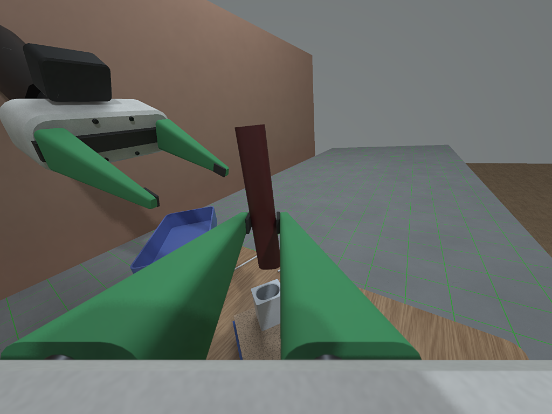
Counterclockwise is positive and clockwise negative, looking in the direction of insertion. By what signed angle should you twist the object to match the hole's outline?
+22.6°
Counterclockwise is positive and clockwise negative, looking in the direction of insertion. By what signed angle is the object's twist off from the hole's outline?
-22.6°
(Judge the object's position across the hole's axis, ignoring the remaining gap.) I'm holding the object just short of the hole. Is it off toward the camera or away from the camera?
It's off toward the camera.
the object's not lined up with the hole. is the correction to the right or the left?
to the left
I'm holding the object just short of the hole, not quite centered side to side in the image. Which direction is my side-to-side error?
Rightward.
